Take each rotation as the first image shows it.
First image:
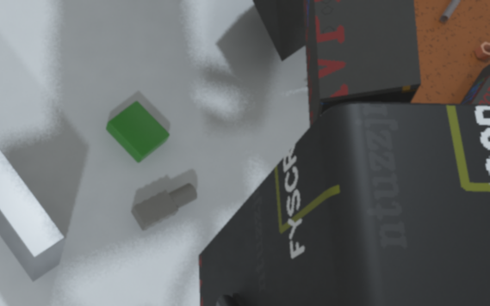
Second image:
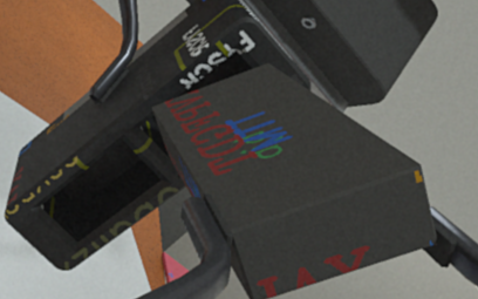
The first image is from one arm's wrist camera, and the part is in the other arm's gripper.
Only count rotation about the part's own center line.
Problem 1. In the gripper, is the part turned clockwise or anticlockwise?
Clockwise

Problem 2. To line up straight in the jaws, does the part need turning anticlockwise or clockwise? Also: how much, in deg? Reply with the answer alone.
Anticlockwise, 24 deg
